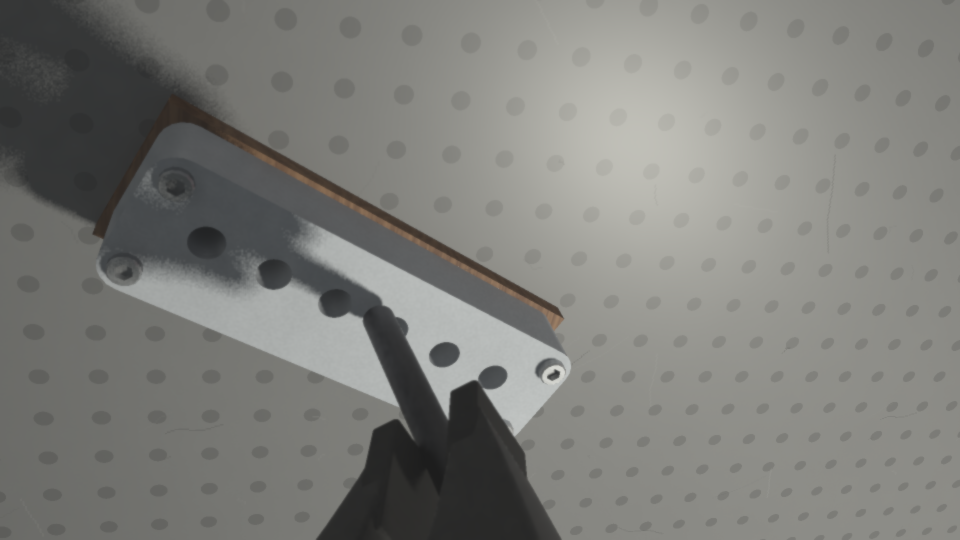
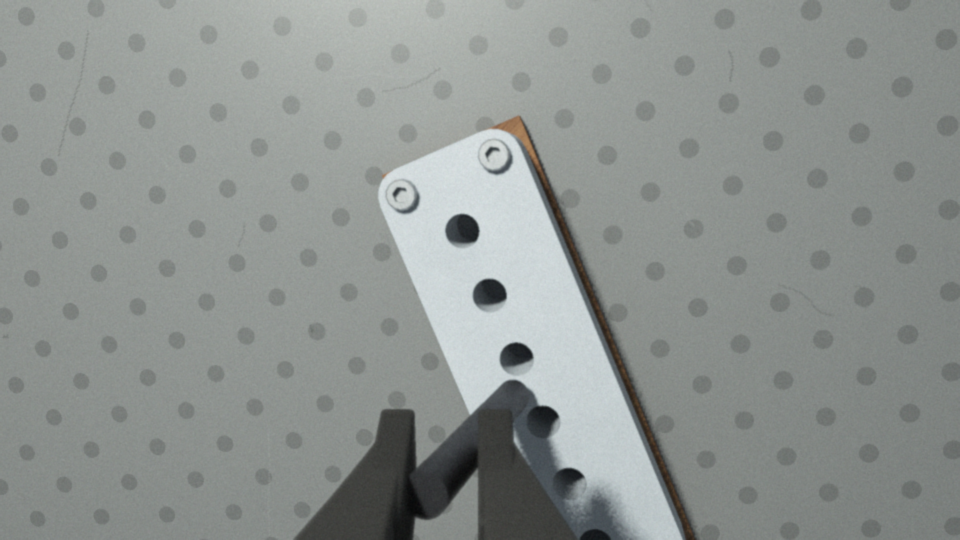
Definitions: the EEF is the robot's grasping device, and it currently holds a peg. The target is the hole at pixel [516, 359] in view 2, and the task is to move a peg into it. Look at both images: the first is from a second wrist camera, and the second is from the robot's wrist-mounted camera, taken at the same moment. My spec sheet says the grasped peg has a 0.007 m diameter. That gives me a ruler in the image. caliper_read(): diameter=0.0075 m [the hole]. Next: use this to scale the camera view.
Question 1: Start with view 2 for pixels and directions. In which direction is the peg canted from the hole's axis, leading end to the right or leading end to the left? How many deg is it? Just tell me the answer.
right, 7.6°
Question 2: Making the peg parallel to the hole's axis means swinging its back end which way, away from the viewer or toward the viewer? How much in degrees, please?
away, 0.6°
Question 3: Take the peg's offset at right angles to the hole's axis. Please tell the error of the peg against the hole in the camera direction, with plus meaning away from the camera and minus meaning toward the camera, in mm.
+6.8 mm
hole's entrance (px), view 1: [392, 330]
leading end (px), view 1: [378, 319]
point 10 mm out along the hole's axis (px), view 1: [398, 356]
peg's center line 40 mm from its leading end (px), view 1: [434, 437]
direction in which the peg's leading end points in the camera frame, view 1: [-0.35, -0.47, 0.81]
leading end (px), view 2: [513, 395]
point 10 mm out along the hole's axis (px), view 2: [512, 370]
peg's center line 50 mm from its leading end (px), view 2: [446, 470]
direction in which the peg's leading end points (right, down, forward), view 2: [0.24, -0.08, 0.97]
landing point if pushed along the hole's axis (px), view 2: [514, 390]
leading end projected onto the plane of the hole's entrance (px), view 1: [376, 309]
